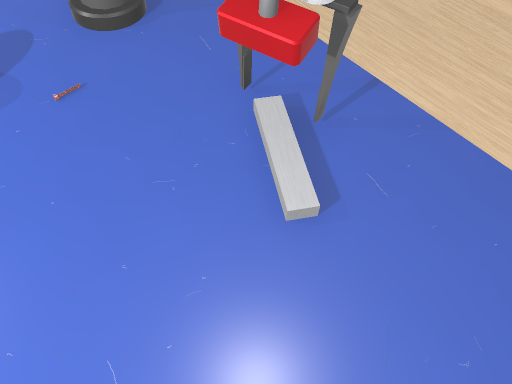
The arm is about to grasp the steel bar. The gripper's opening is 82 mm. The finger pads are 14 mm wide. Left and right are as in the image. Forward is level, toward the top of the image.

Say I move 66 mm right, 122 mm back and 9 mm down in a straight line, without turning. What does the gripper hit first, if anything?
The steel bar
